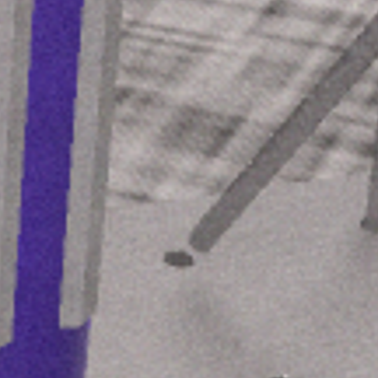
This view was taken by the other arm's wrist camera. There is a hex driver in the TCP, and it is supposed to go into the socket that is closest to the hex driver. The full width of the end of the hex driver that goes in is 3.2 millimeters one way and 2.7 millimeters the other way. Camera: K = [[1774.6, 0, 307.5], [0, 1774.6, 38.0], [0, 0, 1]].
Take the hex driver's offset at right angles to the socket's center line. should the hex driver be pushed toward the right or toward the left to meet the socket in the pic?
toward the left
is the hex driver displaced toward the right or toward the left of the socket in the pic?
toward the right
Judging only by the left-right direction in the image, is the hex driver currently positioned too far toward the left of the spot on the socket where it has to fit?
No
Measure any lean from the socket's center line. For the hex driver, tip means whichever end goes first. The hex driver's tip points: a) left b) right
a
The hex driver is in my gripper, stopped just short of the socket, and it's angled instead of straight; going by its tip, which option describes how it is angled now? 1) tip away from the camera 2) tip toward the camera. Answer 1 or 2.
1
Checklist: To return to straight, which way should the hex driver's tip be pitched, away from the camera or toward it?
The tip should be pitched 4° toward the camera.
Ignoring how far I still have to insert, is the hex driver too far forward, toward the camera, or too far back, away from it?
It's too far forward.
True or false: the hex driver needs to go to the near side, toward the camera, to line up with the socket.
False
